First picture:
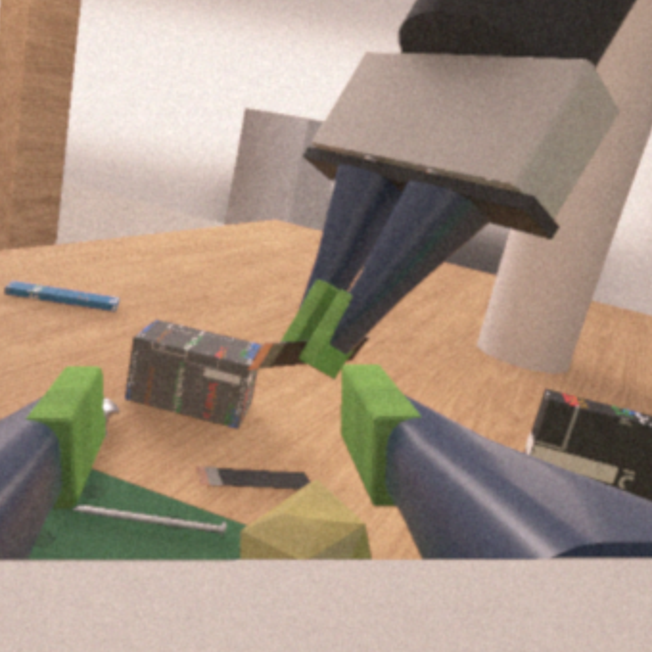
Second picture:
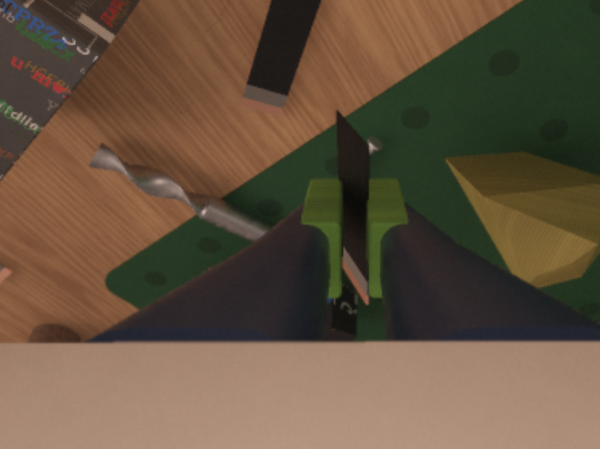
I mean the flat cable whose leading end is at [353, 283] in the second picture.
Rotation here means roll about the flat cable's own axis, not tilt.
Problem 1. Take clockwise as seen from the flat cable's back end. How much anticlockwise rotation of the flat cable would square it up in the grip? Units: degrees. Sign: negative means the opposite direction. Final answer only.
-27
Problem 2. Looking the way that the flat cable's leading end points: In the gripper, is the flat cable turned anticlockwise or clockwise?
Anticlockwise
